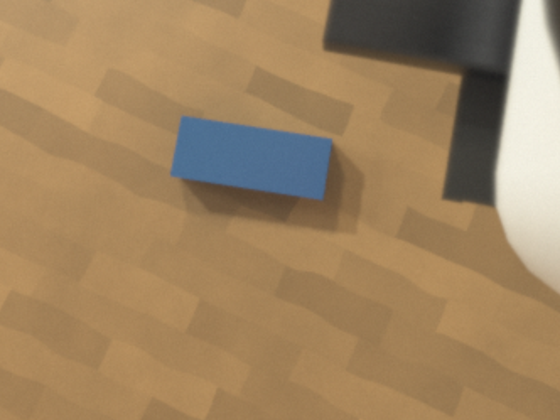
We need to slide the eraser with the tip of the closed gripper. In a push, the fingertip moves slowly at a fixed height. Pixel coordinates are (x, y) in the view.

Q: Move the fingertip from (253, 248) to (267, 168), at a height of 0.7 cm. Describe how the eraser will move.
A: It slides, and turns counterclockwise by about 10° (seen from above).

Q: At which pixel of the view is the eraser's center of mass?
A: (253, 158)
